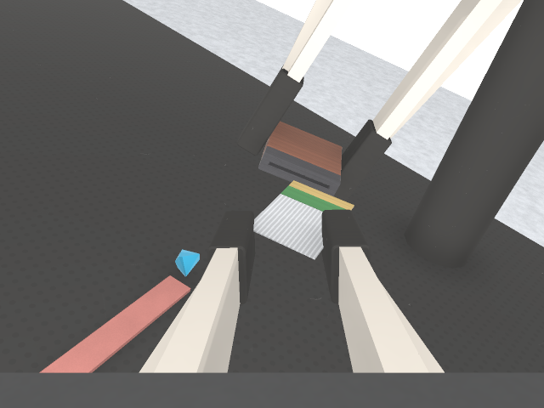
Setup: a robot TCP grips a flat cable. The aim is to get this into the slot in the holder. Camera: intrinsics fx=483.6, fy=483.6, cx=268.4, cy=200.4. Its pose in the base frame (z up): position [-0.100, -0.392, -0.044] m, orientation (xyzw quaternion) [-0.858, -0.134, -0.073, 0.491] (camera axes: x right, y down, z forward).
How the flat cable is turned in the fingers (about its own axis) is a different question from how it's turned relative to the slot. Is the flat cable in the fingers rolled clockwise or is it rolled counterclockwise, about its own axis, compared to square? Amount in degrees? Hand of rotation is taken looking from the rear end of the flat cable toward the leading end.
11 degrees clockwise

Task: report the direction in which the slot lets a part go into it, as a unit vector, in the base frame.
[-0.03, 1.00, 0.07]

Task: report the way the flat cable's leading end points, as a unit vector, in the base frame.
[0.31, 0.94, 0.12]

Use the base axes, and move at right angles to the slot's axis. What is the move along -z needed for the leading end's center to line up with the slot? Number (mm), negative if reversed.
2

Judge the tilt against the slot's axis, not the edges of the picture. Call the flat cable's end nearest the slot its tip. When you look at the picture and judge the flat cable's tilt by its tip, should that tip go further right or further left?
The tip should go further left.

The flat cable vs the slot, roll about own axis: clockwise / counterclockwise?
Counterclockwise

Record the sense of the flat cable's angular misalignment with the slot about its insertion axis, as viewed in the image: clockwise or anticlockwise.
anticlockwise
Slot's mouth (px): [299, 175]
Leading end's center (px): [323, 193]
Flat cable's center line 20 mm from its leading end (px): [297, 222]
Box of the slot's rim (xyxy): [268, 162, 329, 189]
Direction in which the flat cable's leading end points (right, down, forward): [0.47, -0.46, 0.75]
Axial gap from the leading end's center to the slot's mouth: 10 mm
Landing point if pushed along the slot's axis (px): [324, 178]
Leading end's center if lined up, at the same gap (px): [296, 190]
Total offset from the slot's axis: 9 mm
